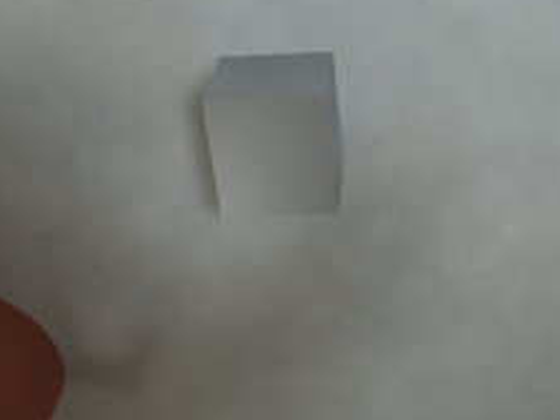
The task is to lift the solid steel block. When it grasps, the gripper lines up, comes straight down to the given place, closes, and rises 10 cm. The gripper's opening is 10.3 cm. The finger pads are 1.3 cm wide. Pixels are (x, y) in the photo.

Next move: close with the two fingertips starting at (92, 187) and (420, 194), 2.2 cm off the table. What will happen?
It's held firmly, and lifts cleanly.
